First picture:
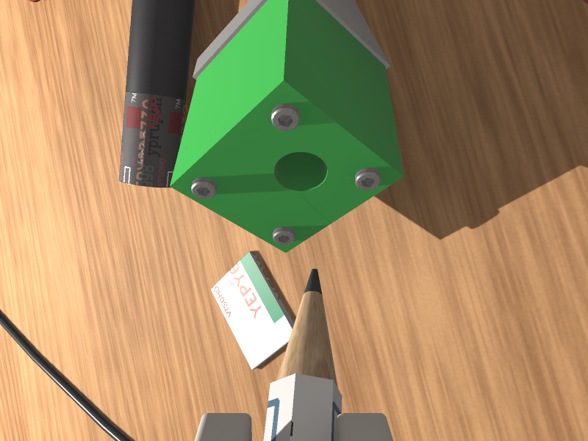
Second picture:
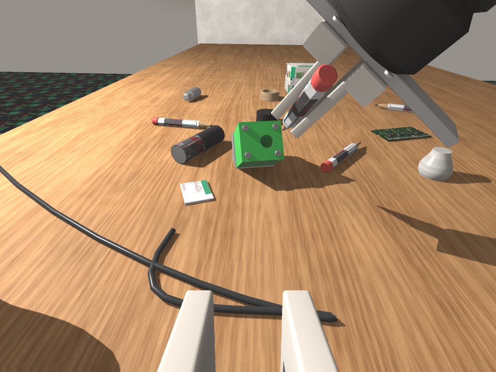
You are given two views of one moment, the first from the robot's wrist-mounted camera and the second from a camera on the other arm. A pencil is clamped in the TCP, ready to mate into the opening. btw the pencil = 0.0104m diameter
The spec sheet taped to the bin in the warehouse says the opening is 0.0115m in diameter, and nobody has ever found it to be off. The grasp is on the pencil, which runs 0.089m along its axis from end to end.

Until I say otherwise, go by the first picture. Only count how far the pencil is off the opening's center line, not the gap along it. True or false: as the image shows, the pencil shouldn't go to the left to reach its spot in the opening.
False
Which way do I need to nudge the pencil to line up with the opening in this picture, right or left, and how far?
Left, 2.7 mm
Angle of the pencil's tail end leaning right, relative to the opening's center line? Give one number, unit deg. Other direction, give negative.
-4
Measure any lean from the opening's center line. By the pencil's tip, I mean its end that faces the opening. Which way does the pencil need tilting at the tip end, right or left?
Left
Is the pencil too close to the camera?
Yes.
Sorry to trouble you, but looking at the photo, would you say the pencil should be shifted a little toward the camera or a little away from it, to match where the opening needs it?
away
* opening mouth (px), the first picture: [300, 172]
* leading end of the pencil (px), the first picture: [314, 270]
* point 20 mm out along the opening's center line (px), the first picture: [299, 245]
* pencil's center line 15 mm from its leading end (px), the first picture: [308, 353]
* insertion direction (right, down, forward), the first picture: [0.02, -0.76, 0.65]
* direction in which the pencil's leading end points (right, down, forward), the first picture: [0.08, -0.75, 0.65]
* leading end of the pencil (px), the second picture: [282, 129]
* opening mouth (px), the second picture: [266, 141]
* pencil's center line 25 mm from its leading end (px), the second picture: [291, 119]
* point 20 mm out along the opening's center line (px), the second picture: [272, 136]
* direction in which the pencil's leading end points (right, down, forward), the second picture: [-0.11, 0.09, 0.99]
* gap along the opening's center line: 29.9 mm
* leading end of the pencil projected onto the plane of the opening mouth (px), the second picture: [273, 138]
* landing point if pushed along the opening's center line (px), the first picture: [313, 150]
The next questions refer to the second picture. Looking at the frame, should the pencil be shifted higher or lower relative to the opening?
Lower
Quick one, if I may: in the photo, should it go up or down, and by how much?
Down, 2.7 mm
